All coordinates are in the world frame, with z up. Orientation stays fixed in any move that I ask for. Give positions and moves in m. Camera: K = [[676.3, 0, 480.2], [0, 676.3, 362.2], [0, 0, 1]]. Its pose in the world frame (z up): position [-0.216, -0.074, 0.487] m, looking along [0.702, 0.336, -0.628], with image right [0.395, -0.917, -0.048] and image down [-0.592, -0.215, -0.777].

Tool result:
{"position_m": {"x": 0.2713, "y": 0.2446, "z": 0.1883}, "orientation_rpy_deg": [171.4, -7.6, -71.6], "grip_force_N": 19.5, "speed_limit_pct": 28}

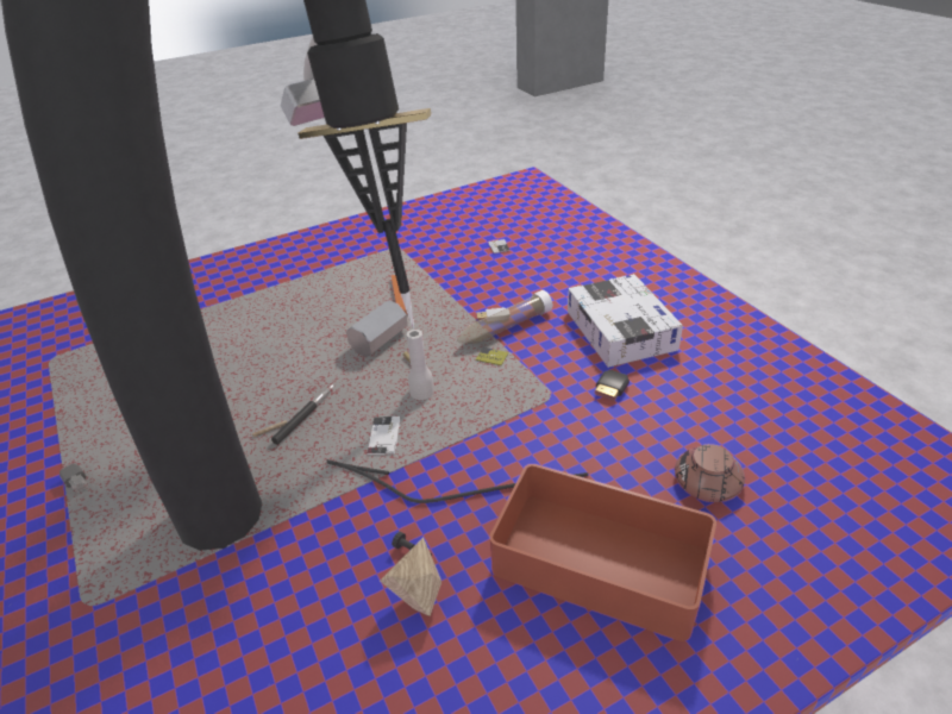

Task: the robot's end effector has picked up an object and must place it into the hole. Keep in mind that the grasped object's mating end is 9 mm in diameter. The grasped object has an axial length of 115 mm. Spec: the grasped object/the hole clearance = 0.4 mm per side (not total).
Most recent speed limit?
28%
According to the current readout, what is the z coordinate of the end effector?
0.1883
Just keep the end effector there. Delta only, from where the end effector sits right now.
{"x": 0.0000, "y": 0.0000, "z": 0.0000}
